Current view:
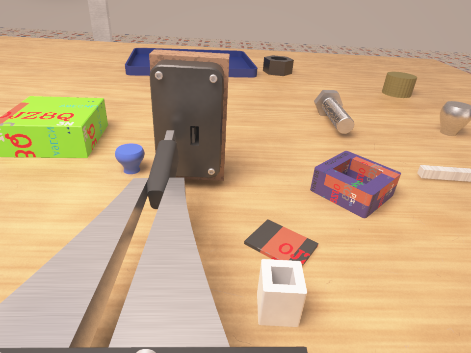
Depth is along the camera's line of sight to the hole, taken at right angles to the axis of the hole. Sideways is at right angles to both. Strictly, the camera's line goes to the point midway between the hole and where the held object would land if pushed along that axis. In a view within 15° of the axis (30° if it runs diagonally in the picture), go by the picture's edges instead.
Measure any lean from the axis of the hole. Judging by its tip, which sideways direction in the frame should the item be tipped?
Right

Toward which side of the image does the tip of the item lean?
Left

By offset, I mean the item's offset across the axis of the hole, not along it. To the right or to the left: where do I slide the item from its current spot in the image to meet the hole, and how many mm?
To the right, 11.8 mm

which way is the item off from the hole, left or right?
left

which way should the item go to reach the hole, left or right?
right

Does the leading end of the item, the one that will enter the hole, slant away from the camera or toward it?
toward

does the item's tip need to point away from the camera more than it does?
yes

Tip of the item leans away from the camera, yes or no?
No
